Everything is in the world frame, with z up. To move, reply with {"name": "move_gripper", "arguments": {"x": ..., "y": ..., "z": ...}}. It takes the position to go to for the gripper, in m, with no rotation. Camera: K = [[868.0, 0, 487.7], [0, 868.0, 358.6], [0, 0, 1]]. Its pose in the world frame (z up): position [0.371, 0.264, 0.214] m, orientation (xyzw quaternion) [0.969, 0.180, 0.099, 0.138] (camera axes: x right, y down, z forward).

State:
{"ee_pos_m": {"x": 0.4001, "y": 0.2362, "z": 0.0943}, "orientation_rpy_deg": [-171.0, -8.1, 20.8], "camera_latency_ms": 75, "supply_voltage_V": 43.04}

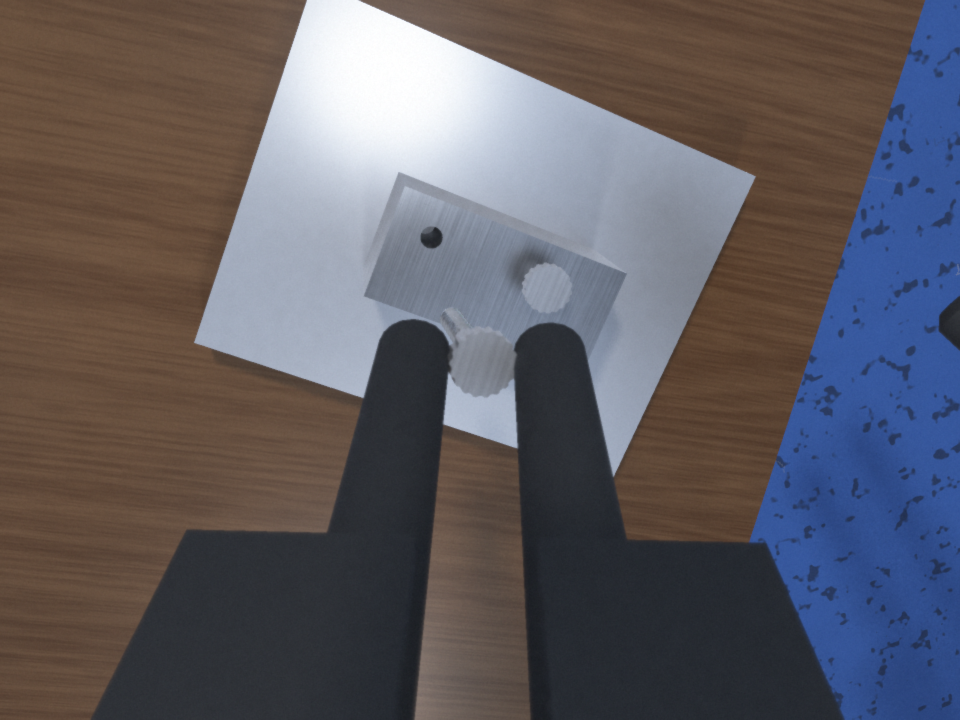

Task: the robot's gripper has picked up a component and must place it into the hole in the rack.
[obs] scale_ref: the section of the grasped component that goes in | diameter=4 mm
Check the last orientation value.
[-171.0, -8.1, 20.8]
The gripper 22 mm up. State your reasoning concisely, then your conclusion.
Now at {"x": 0.4001, "y": 0.2362, "z": 0.0943}
Move by {"x": 0.0000, "y": 0.0000, "z": 0.0220}
x: 0.4001 + 0.0000 = 0.4001
y: 0.2362 + 0.0000 = 0.2362
z: 0.0943 + 0.0220 = 0.1163
Final answer: {"name": "move_gripper", "arguments": {"x": 0.4001, "y": 0.2362, "z": 0.1163}}
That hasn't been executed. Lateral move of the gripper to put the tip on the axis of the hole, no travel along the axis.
{"name": "move_gripper", "arguments": {"x": 0.3964, "y": 0.2436, "z": 0.0943}}
